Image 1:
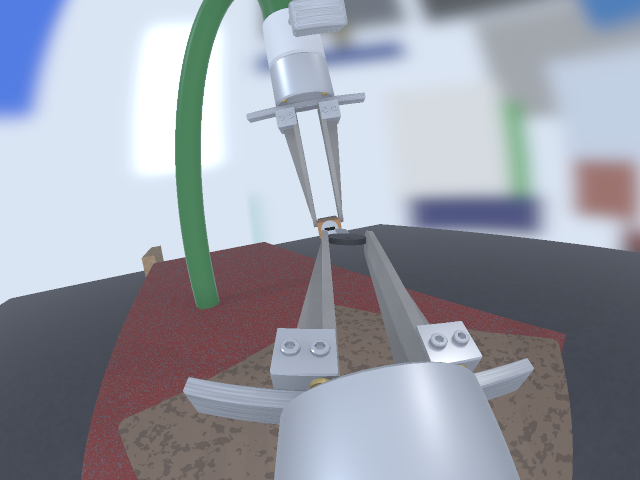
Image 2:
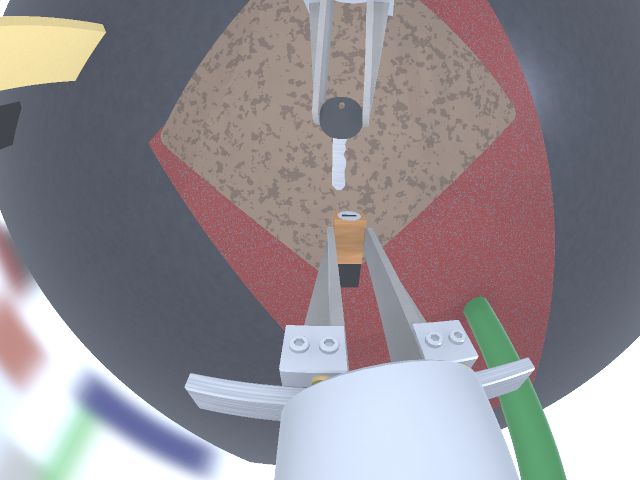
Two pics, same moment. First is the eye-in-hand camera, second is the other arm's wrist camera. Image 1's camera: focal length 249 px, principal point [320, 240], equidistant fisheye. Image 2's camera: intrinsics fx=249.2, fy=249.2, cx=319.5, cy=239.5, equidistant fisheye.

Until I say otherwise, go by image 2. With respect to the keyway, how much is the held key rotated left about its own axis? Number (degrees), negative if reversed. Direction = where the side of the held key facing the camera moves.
12
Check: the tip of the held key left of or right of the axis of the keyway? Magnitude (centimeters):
left, 0.72 cm
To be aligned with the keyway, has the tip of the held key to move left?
no
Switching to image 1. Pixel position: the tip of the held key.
[339, 230]
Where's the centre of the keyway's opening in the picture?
[329, 228]
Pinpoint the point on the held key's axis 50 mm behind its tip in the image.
[347, 240]
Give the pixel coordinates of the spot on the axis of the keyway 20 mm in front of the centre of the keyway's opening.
[331, 231]
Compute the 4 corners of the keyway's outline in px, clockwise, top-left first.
[324, 228], [334, 226], [335, 229], [325, 231]
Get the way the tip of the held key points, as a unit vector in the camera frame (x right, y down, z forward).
[-0.02, -0.17, 0.99]
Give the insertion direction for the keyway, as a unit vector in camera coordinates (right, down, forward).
[-0.01, -0.16, 0.99]
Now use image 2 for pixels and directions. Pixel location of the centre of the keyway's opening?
[349, 215]
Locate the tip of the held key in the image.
[339, 189]
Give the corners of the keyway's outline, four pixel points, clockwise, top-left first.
[341, 214], [356, 215], [356, 216], [342, 216]
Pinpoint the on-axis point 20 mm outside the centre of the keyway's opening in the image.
[351, 185]
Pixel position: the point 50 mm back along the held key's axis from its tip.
[341, 106]
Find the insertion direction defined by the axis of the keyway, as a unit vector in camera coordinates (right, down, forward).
[-0.02, 0.88, 0.48]
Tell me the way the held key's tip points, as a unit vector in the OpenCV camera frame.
[-0.01, 0.89, 0.47]
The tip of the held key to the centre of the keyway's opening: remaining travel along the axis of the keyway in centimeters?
1.70 cm
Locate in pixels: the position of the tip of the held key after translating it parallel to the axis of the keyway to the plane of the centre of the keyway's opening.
[337, 215]
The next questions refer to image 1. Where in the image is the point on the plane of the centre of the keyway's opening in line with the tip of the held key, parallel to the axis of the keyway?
[338, 227]
